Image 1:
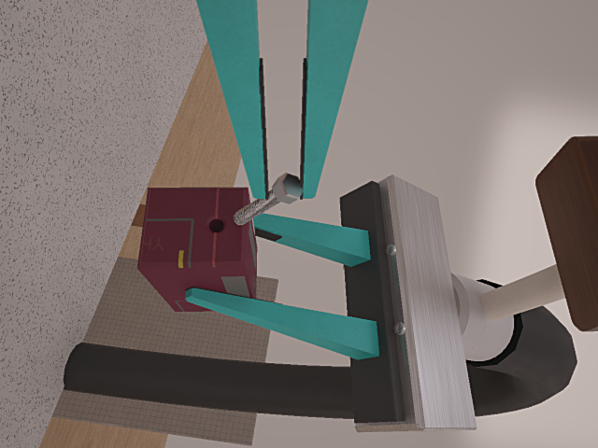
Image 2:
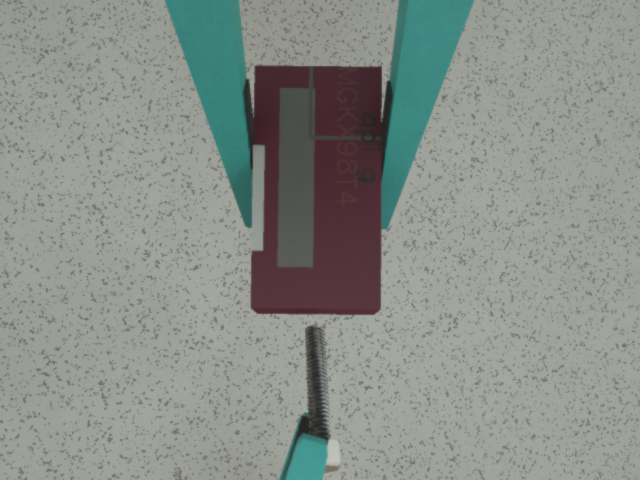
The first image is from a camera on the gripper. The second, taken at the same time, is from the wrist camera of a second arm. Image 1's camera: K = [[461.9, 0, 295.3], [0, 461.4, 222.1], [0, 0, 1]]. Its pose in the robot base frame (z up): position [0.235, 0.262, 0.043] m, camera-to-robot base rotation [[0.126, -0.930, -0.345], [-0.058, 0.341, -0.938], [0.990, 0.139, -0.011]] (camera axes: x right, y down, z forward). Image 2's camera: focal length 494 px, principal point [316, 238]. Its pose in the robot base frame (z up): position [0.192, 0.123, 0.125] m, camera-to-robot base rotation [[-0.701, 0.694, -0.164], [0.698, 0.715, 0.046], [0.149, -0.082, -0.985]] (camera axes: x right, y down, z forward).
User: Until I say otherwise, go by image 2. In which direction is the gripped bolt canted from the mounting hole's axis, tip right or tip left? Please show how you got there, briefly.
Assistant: Tip at [314, 328]
20 mm back along its center line: [319, 432]
If it were straight, that would be at [313, 431]
The difference has a component of 5.9 px right
At about 5.39 px/mm, that's 5.9 / 5.39 = 1.1 mm
Its tail end leans asin(1.1 / 20) = 3° that way, so its tip points left
So: left
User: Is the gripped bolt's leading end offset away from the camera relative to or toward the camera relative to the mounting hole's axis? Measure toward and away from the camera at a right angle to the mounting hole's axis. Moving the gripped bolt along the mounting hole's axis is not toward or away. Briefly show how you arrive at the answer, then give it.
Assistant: Image 2: tip at [314, 328], mounting hole at [316, 311]
Image 1: tip at [239, 218], mounting hole at [215, 224]
Let g be the gap along the axis, d the offset away from image 2's camera, and s the offset to the right in image 2
s ≈ -0.4 mm
In image 2 it looks 3.5 mm out along the axis: 1.0 g - 0.09 d = 3.5
In image 1 it looks 6.6 mm across the axis (right is positive): -0.94 d - 0.33 s = 6.6
Solving: g = 2.9 mm, d = -6.9 mm
So: toward
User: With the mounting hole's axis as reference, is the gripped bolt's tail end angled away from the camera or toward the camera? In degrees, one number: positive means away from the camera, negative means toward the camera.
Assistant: -35
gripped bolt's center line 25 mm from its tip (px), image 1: [290, 186]
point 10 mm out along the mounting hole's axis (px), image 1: [210, 208]
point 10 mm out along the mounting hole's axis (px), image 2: [316, 358]
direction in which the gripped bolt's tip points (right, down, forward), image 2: [-0.05, -0.79, 0.62]
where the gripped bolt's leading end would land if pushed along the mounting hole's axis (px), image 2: [314, 314]
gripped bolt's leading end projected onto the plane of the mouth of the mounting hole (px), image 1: [240, 223]
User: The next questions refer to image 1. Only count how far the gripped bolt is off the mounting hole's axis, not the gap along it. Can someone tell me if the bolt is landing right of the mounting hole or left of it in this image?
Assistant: It's landing right of it.
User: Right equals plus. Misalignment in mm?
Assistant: 6.7 mm
